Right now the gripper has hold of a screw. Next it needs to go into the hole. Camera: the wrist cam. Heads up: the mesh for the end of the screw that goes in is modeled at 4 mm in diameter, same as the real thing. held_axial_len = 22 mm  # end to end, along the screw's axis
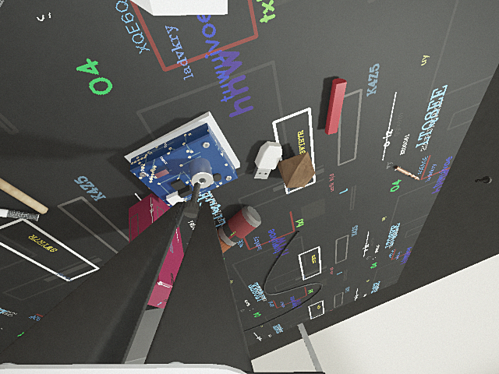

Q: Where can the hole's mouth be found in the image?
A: (202,181)

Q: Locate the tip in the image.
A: (197,184)

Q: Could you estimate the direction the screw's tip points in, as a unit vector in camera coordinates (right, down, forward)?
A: [0.00, -0.67, 0.74]

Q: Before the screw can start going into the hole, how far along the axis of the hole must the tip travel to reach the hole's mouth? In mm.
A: 6.8 mm

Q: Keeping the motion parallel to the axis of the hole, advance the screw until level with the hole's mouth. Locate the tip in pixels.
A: (196,176)

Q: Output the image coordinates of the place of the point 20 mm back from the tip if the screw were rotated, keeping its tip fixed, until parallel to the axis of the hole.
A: (201,210)

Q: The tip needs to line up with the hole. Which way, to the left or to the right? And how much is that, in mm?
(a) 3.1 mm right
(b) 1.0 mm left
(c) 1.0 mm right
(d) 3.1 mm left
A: a

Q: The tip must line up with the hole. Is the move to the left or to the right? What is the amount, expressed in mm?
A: Right, 3.1 mm

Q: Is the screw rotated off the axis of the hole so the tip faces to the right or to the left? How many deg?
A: Right, 14°

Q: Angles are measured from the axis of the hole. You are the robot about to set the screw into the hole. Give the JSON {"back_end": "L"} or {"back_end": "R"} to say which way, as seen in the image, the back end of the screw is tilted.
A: {"back_end": "L"}

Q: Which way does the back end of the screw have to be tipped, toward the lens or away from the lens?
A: Away from the lens

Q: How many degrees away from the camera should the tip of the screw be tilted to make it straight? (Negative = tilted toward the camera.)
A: -4°

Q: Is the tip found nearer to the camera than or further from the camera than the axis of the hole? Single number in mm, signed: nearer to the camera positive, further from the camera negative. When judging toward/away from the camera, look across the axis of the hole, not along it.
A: +4.5

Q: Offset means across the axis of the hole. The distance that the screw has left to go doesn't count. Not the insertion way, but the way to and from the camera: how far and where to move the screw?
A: 4.5 mm farther from the camera
